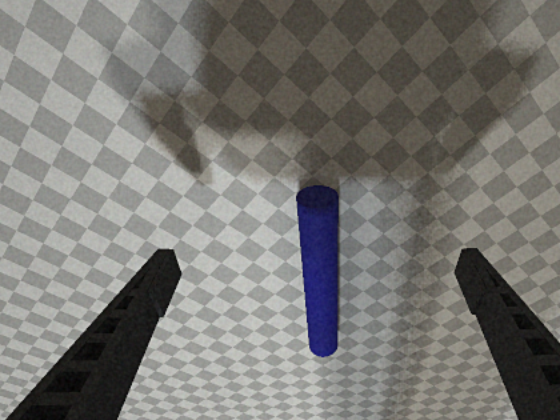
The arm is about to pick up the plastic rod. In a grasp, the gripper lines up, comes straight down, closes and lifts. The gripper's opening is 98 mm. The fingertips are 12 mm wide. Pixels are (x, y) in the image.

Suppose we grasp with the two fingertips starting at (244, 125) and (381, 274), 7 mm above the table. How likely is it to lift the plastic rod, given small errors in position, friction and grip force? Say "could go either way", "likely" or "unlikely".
could go either way
